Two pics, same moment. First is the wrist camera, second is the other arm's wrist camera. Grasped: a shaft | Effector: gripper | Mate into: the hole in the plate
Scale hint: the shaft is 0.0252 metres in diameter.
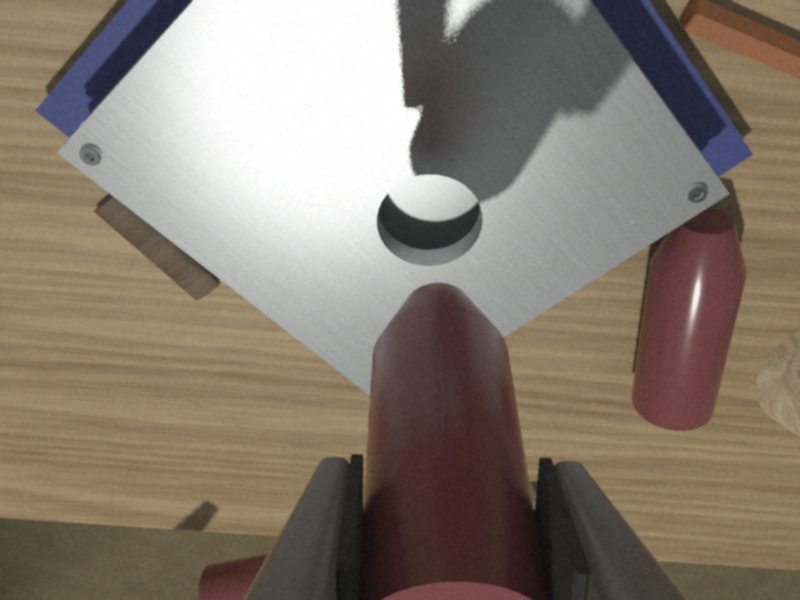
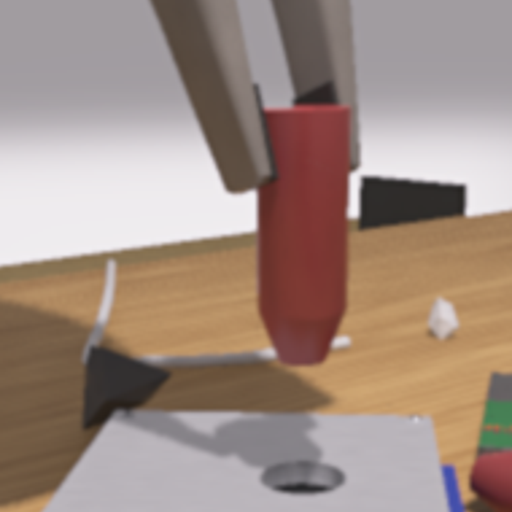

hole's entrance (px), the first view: [429, 222]
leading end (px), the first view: [437, 309]
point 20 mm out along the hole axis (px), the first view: [431, 270]
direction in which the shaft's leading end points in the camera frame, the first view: [0.01, -0.61, 0.79]
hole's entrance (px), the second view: [302, 477]
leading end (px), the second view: [302, 359]
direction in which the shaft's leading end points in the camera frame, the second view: [0.02, 0.94, 0.34]
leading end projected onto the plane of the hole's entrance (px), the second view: [302, 475]
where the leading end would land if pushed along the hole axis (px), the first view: [433, 218]
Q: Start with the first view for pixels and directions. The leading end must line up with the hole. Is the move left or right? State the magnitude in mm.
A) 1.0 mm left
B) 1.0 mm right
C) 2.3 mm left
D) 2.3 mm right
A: A
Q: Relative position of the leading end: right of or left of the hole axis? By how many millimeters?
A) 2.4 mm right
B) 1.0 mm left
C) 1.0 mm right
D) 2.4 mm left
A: C
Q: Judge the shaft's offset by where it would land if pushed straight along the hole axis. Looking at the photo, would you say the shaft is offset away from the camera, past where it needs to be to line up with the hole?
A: No
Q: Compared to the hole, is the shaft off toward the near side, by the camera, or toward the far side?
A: Toward the near side, 1.1 mm.
